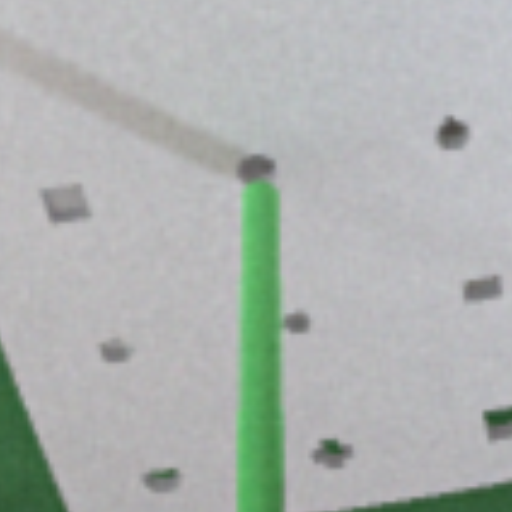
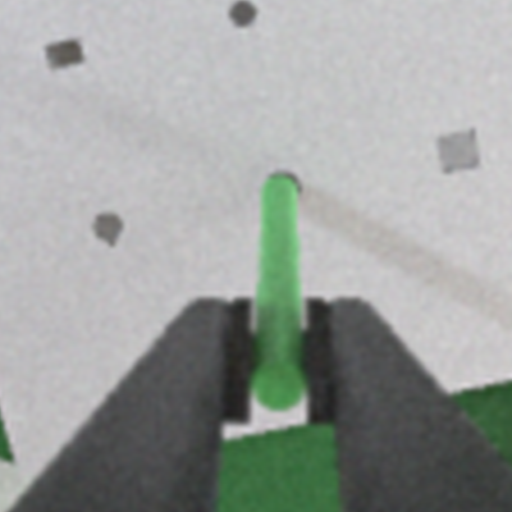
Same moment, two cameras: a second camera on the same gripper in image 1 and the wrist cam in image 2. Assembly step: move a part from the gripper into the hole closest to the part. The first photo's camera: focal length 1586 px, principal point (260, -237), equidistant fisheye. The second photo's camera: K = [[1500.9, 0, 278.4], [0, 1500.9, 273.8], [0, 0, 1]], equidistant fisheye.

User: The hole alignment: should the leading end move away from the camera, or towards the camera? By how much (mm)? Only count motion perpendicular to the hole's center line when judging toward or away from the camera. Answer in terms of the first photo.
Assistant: Towards, 1 mm

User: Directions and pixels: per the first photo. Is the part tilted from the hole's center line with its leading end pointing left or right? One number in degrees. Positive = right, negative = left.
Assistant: 0
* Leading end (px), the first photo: (260, 196)
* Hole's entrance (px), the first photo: (257, 172)
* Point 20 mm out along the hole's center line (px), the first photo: (255, 273)
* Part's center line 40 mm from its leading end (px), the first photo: (260, 431)
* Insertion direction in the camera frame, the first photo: [0.01, -0.31, 0.95]
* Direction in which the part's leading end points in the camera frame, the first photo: [0.00, -0.32, 0.95]
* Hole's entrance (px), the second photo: (282, 188)
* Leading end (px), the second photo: (278, 192)
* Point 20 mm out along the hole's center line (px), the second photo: (284, 229)
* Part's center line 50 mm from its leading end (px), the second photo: (278, 313)
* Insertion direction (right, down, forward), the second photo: [-0.01, -0.29, 0.96]
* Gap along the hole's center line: 4 mm
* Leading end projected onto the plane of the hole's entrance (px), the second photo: (278, 184)
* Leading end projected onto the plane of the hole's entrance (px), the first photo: (261, 176)
